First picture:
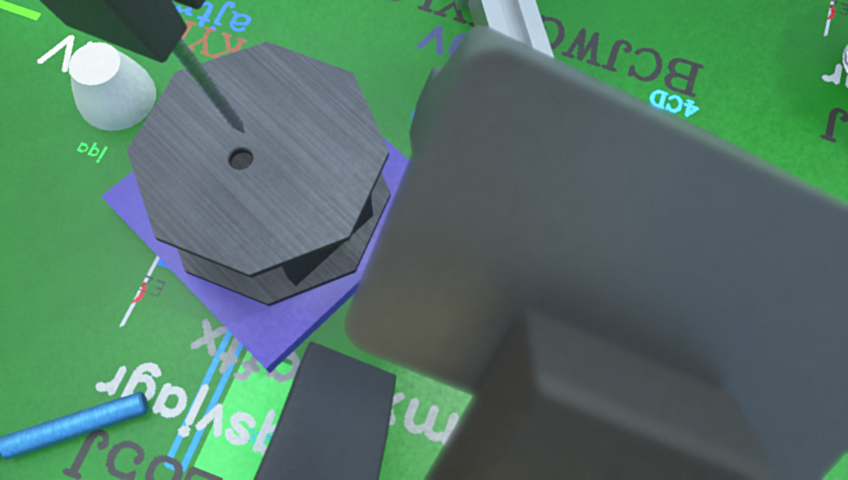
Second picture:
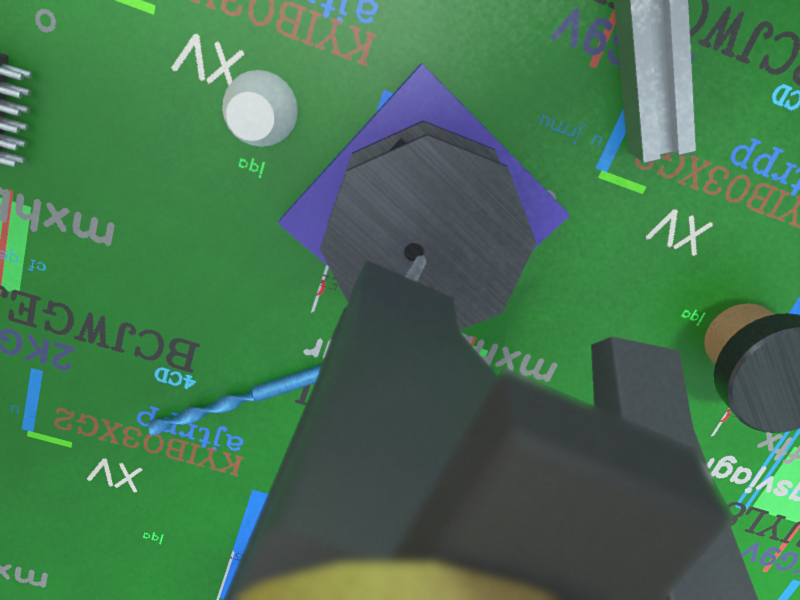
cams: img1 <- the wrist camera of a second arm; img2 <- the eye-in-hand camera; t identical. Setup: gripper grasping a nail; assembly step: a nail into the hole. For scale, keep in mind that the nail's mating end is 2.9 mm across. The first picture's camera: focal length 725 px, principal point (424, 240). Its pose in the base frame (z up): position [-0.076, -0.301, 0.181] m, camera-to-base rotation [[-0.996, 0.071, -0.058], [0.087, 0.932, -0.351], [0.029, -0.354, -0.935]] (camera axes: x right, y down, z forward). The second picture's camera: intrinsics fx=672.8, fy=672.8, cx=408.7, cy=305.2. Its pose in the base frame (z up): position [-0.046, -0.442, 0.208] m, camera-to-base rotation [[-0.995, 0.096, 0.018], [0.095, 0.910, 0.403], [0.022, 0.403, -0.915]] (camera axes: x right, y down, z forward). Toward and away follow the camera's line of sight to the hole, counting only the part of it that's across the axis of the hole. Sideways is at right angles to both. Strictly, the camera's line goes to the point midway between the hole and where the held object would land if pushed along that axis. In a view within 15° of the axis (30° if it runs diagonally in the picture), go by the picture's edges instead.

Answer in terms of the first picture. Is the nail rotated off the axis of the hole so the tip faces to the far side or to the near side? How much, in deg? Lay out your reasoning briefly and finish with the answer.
If it were straight, the nail would be seen about 31° from end-on
It's seen about 39° from end-on
Its rear end leans 39 - 31 = 8° to the far side, so its tip points to the near side
So: near side, 8 degrees
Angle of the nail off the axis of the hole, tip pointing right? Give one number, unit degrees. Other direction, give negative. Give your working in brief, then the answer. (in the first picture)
Tip at (243, 132)
20 mm back along its center line: (202, 78)
If it were straight, that would be at (222, 81)
The difference has a component of 17.2 px left
At about 5.26 px/mm, that's 17.2 / 5.26 = 3.3 mm
Its rear end leans asin(3.3 / 20) = 9° that way, so its tip points right
So: 9
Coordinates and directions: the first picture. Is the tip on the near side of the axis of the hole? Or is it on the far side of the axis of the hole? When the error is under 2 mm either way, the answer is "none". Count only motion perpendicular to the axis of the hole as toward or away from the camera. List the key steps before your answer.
The first picture: tip at (243, 132), hole at (240, 158)
The second picture: tip at (423, 256), hole at (413, 252)
Let g be the gap along the axis, d the offset away from the first picture's camera, and s the offset to the right in the first picture
s ≈ 2.9 mm
In the first picture it looks 4.8 mm out along the axis: 0.49 g + 0.87 d - 0.01 s = 4.8
In the second picture it looks 1.2 mm out along the axis: 0.33 g - 0.88 d - 0.34 s = 1.2
Solving: g = 8.6 mm, d = 0.7 mm
So: none
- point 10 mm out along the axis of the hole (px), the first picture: (230, 136)
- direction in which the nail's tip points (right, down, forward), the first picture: [0.17, 0.39, 0.91]
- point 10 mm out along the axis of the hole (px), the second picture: (415, 265)
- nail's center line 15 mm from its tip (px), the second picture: (413, 274)
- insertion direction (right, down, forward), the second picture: [-0.02, -0.40, 0.91]
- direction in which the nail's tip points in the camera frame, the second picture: [0.18, -0.36, 0.92]
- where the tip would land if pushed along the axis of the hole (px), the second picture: (422, 246)
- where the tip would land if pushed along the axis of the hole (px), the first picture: (251, 150)
